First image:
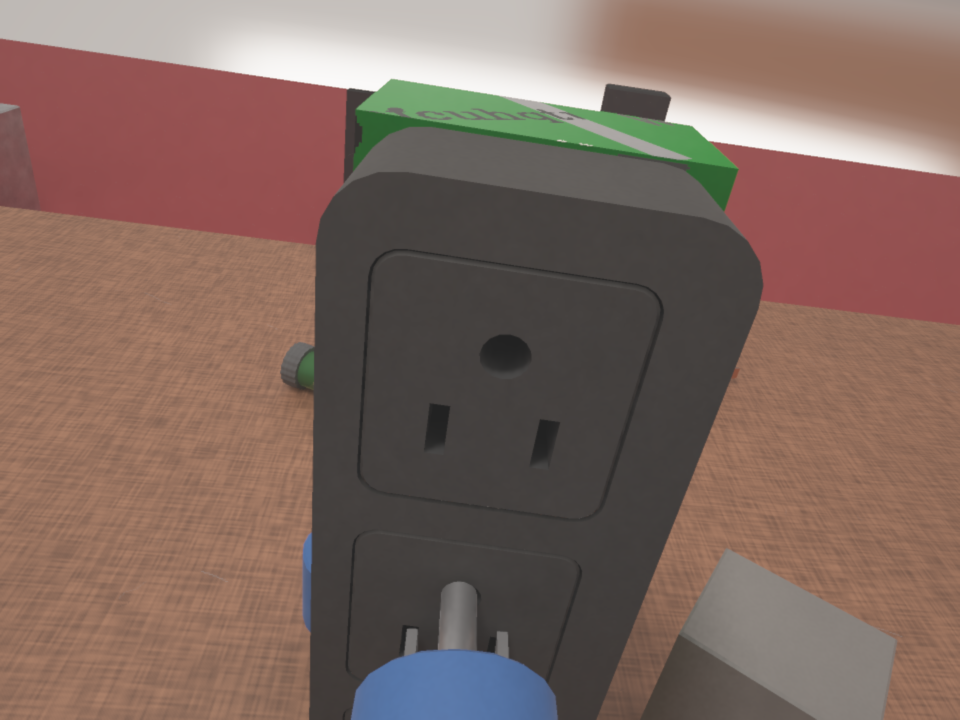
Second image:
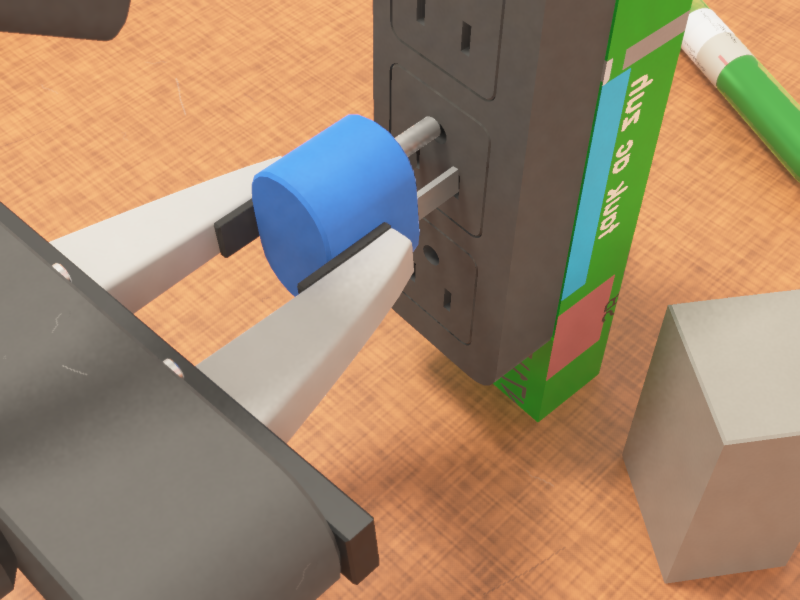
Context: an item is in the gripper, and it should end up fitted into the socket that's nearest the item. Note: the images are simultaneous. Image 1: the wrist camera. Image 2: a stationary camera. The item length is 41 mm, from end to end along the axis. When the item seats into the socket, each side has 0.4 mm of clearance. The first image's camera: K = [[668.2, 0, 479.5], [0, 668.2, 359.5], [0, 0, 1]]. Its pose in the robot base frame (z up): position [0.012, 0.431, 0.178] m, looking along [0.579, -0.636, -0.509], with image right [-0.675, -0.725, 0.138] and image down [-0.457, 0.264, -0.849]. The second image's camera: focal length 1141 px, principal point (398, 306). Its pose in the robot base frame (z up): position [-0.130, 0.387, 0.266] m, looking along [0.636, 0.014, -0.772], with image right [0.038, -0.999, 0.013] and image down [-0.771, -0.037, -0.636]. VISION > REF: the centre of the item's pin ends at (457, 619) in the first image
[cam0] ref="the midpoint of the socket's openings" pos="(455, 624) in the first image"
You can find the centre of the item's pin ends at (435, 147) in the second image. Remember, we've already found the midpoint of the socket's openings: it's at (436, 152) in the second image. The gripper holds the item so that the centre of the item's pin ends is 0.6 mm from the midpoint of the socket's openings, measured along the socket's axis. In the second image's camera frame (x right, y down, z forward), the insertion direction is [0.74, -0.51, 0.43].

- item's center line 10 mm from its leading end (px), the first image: (455, 686)
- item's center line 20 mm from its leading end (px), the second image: (367, 193)
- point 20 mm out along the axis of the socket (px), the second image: (366, 195)
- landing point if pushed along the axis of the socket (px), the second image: (437, 145)
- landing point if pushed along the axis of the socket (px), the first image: (458, 615)

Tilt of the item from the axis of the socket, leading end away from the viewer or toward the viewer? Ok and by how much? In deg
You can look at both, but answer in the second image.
1° away

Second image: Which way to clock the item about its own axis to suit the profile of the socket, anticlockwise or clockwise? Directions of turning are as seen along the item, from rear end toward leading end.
clockwise

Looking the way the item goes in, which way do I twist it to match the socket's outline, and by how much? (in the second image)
Clockwise, 5°

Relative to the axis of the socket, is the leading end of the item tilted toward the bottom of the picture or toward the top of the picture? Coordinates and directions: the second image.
up

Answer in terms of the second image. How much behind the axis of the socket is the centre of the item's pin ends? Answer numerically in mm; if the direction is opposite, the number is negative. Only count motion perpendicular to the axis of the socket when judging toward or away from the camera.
-1.7

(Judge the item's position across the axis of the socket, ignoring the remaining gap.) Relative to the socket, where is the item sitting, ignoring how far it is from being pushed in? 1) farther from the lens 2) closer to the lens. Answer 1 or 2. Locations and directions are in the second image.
2

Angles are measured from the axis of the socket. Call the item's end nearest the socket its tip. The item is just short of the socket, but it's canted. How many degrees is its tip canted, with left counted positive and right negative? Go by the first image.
+3°

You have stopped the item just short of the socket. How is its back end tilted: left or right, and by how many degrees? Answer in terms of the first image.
Right, 3°
